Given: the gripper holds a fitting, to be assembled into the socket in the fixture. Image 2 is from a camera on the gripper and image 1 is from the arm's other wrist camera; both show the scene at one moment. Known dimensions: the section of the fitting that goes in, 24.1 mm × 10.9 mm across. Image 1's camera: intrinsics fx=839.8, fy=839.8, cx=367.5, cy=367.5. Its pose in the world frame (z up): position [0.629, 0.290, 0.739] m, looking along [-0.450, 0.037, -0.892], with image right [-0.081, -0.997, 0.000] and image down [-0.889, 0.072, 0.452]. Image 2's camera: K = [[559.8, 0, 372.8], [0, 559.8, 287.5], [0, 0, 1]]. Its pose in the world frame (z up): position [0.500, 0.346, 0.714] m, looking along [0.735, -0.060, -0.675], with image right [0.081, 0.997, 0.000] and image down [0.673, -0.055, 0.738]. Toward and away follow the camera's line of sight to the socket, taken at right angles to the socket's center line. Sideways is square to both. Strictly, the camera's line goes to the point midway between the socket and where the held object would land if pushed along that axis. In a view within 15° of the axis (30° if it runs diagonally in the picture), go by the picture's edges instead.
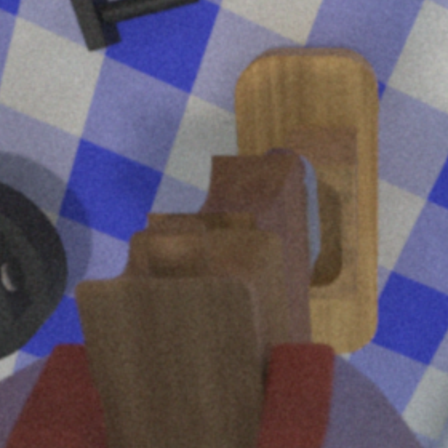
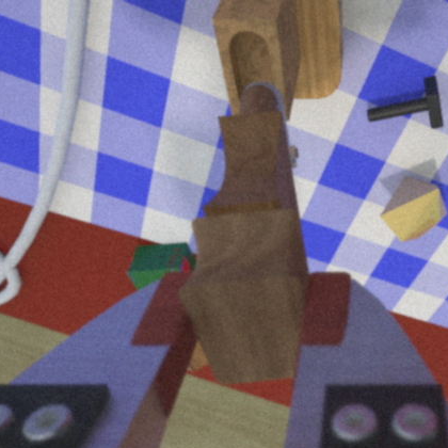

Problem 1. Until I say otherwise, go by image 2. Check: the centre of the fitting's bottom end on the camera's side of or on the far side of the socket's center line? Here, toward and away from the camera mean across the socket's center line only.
Far side
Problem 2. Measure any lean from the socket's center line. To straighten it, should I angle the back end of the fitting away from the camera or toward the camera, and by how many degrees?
Away from the camera, 2.5 degrees
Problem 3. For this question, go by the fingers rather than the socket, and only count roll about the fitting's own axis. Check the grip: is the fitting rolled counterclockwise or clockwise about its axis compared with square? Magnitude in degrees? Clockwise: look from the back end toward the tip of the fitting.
Counterclockwise, 2.1°
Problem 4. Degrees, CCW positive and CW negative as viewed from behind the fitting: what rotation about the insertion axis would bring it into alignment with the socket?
-2.0°
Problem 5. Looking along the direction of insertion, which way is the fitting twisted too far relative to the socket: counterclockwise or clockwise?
counterclockwise
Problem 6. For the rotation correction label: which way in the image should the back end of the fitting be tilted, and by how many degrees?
Left, 5.1°
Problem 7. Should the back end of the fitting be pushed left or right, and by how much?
Left, 5.1°
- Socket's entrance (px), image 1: [316, 235]
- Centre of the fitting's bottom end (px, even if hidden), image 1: [292, 210]
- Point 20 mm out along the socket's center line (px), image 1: [310, 266]
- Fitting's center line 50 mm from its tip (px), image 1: [233, 306]
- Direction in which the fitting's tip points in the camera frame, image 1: [0.10, -0.46, 0.88]
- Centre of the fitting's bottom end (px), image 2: [266, 119]
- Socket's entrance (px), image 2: [253, 74]
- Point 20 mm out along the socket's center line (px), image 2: [241, 110]
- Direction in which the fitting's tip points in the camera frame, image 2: [-0.10, -0.73, 0.68]
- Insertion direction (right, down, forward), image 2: [0.00, -0.74, 0.68]
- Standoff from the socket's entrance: 10 mm
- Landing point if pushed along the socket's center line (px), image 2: [271, 101]
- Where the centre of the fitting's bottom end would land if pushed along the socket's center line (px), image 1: [296, 197]
